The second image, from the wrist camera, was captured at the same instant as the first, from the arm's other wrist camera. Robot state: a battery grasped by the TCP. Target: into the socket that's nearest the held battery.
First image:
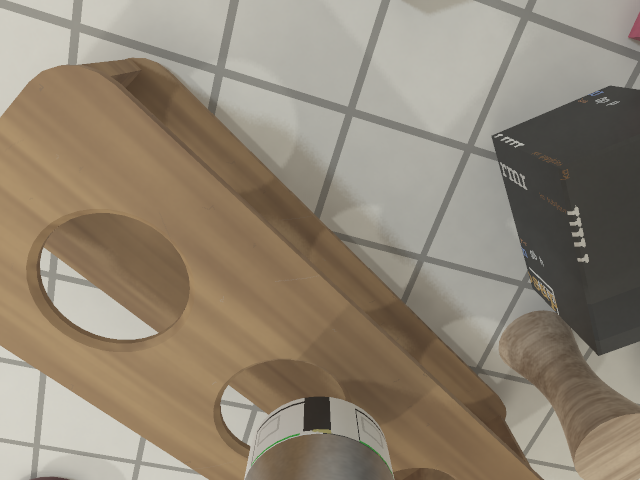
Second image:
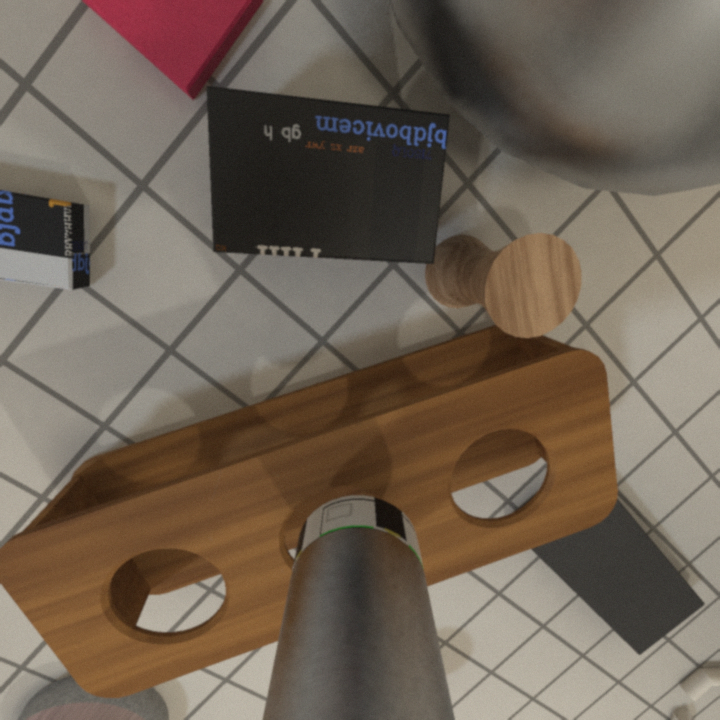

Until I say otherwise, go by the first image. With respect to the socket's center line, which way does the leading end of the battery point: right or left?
right

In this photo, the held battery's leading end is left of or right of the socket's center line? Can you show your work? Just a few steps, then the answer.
Leading end at [318, 454], socket at [283, 415]
Gap along the axis ≈ 10.4 mm
Pushed straight in, it lands at [316, 413]
Its miss has a component of 32.7 px right
Scale that way ≈ 4.78 px/mm
Offset = 32.7 / 4.78 = 6.8 mm
So: right

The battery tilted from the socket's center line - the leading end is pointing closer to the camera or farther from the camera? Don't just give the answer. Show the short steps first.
If it were straight, the battery would be seen about 48° from end-on
It's seen about 41° from end-on
Its rear end leans 48 - 41 = 7° closer to the camera, so its leading end points farther from the camera
So: farther
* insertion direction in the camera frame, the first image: [-0.06, -0.40, 0.92]
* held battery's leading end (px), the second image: [357, 546]
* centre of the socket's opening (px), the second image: [339, 537]
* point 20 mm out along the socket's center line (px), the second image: [349, 608]
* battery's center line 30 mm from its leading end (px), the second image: [358, 694]
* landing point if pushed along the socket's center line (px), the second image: [351, 515]

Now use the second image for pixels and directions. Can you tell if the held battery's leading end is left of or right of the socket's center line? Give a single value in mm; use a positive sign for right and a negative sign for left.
3.9

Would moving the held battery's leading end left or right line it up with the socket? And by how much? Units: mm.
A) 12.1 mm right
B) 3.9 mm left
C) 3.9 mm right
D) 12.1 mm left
B
